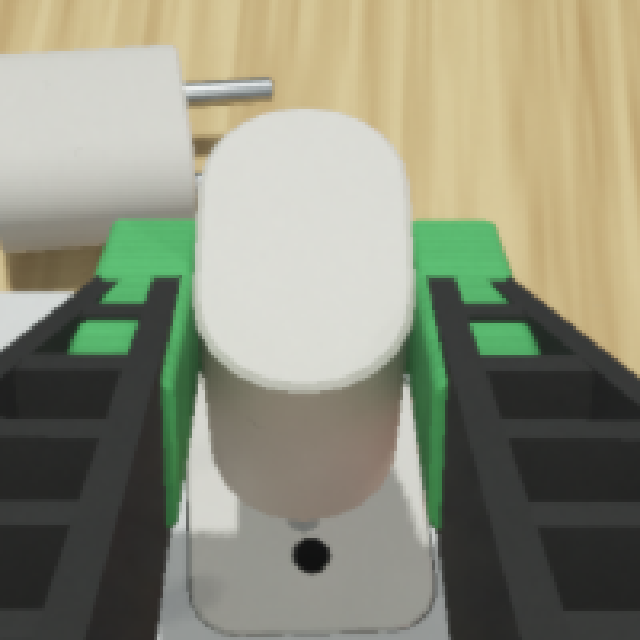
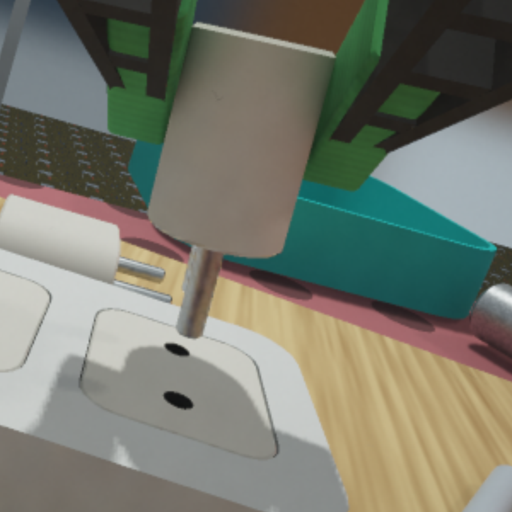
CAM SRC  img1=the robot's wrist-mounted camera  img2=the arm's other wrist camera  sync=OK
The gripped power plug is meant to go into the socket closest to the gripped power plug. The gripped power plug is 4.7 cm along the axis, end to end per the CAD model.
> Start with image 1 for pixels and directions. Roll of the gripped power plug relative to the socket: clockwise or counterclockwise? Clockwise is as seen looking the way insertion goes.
Clockwise
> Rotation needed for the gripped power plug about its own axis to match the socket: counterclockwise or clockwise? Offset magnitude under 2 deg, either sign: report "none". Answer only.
Counterclockwise
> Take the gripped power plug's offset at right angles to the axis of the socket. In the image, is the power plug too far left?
Yes
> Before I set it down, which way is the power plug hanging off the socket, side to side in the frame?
Left
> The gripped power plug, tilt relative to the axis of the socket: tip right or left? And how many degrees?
5 deg right
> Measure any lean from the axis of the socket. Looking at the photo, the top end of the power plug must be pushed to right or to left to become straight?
right
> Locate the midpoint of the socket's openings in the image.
x=306, y=488
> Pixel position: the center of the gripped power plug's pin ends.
x=303, y=447
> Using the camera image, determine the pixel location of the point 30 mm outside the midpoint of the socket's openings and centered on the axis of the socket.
x=328, y=378
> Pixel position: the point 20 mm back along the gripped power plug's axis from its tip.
x=303, y=370
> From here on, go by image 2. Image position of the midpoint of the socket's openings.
x=177, y=373
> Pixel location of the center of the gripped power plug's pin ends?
x=190, y=312
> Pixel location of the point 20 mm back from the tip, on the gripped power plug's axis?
x=219, y=200
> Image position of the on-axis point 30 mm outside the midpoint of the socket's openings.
x=235, y=211
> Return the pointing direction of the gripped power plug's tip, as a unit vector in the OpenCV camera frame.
[-0.21, 0.96, 0.20]
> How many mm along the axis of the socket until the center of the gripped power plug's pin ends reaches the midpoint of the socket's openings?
11.0 mm
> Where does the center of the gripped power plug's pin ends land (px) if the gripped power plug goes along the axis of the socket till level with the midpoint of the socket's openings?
x=170, y=369
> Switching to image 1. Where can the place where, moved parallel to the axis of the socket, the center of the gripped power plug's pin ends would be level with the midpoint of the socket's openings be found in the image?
x=296, y=484
